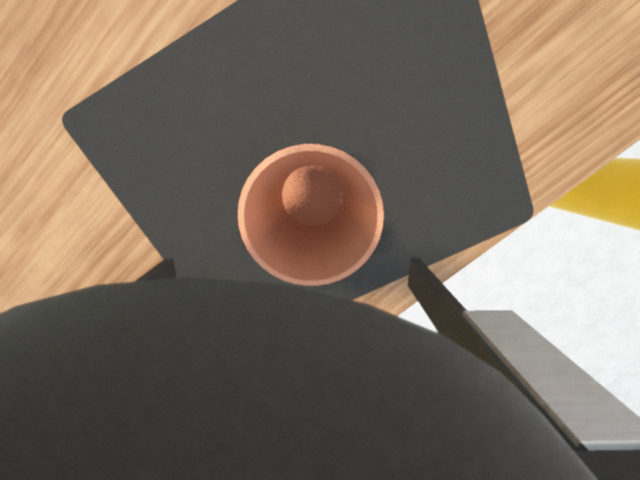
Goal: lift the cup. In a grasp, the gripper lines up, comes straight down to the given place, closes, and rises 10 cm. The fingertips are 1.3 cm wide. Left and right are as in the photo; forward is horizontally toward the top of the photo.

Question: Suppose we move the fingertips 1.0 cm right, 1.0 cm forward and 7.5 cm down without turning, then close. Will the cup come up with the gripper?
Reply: Yes

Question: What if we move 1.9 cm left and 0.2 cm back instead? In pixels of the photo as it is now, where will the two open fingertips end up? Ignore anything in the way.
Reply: (131, 277) and (363, 276)

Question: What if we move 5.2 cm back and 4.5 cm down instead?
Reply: (223, 315) and (378, 314)

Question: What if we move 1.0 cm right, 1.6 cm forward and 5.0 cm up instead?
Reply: (104, 301) and (521, 298)

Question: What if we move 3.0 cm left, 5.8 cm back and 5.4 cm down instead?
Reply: (184, 317) and (331, 316)

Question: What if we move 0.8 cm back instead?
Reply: (179, 289) and (406, 287)

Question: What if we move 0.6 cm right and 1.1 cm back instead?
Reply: (195, 294) and (420, 293)

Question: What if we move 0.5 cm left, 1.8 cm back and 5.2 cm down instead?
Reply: (212, 263) and (371, 262)

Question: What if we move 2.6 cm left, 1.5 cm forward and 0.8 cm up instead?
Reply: (90, 244) and (350, 243)
